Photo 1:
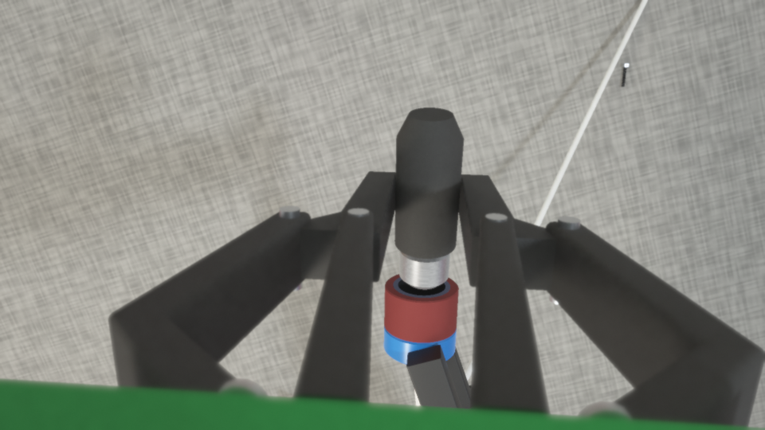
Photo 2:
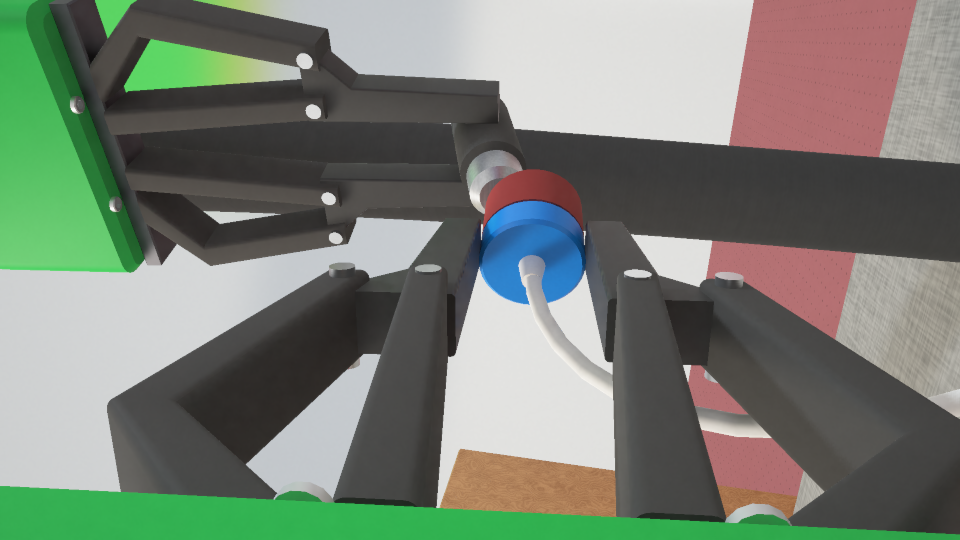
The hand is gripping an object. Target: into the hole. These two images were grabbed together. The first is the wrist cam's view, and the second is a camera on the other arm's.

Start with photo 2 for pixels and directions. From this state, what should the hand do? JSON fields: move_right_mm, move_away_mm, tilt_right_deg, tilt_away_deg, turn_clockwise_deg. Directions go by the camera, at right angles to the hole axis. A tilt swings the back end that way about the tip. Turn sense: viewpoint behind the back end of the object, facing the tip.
{"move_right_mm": 9.3, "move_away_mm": 0.2, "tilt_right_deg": 11, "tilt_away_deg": 0, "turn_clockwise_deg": 0}
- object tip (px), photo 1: (423, 279)
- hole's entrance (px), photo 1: (421, 285)
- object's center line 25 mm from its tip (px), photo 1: (426, 211)
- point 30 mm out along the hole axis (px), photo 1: (424, 201)
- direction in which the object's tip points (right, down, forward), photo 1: [0.00, 0.88, 0.47]
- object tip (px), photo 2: (499, 196)
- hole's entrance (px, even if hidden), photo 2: (533, 211)
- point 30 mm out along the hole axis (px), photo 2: (534, 157)
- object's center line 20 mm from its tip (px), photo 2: (490, 161)
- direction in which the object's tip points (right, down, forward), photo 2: [0.11, 0.60, -0.79]
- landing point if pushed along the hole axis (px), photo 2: (498, 208)
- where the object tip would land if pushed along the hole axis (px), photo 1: (422, 297)
